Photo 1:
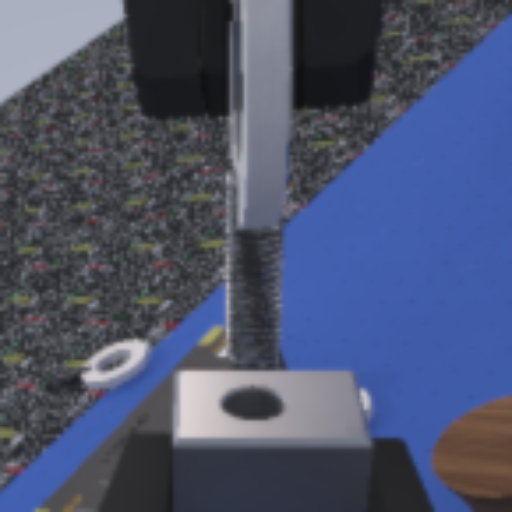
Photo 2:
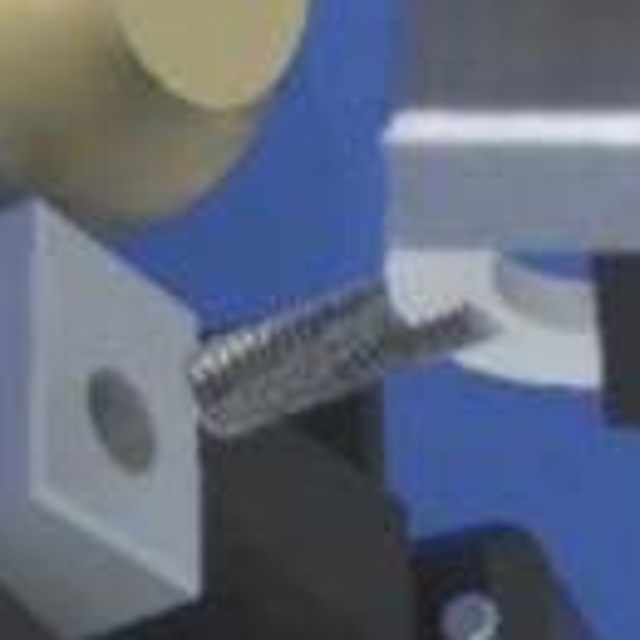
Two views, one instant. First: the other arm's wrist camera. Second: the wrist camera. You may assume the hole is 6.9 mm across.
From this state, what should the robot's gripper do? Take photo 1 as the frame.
It's lined up and straight, so guide it straight in.
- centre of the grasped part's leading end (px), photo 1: (252, 353)
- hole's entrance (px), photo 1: (253, 402)
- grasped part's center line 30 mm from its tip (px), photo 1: (257, 60)
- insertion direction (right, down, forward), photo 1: [0.01, 0.80, 0.60]
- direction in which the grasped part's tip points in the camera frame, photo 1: [0.03, 0.79, 0.61]
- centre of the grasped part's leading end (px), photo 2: (209, 392)
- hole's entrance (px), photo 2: (126, 419)
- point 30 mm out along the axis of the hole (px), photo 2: (543, 252)
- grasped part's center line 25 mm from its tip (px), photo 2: (566, 259)
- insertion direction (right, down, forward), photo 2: [-0.87, 0.29, 0.40]
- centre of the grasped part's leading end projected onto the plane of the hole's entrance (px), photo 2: (128, 424)
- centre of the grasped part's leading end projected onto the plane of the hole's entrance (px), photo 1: (251, 403)
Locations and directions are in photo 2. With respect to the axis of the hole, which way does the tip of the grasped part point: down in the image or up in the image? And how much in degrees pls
up, 1.1°
